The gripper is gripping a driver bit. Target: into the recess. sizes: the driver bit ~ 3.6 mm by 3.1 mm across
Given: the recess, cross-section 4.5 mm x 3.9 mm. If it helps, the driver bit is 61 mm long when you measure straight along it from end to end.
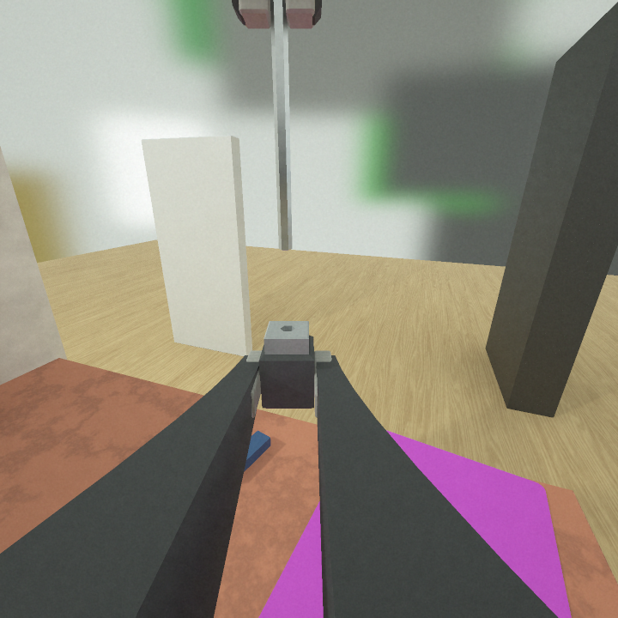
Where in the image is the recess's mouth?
[287, 328]

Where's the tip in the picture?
[285, 249]

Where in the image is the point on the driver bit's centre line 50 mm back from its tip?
[278, 11]

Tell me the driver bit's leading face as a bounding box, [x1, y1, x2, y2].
[279, 248, 291, 250]

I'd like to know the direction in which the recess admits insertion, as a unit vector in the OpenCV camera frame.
[0.00, 0.93, 0.37]

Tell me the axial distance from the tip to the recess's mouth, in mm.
23.4 mm

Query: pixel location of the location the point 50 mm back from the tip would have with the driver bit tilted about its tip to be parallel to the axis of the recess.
[278, 11]

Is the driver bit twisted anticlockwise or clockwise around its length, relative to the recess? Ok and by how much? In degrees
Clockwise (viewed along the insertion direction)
Can't tell exactly from this view: probably between 6° clockwise and 29° anticlockwise. I'd look again from closer, or from another side.

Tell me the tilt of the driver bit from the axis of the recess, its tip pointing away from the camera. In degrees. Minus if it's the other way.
0
